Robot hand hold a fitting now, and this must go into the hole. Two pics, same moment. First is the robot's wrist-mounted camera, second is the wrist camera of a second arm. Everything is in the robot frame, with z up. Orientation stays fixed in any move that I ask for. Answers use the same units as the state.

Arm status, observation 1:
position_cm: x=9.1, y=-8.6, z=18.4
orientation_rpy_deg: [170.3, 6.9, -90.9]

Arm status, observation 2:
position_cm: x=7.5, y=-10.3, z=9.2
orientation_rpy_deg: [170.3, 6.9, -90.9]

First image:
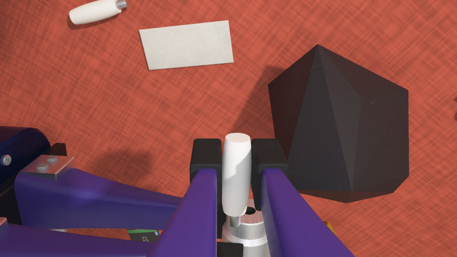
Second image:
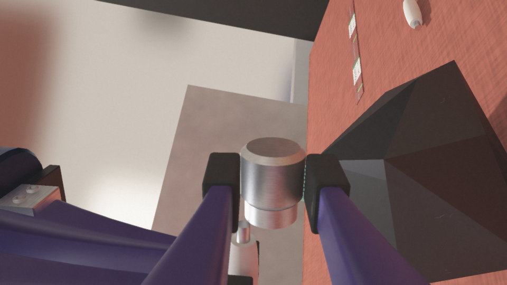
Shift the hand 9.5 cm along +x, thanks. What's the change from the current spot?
x=9.5, y=0.0, z=0.0
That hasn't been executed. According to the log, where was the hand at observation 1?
x=9.1, y=-8.6, z=18.4
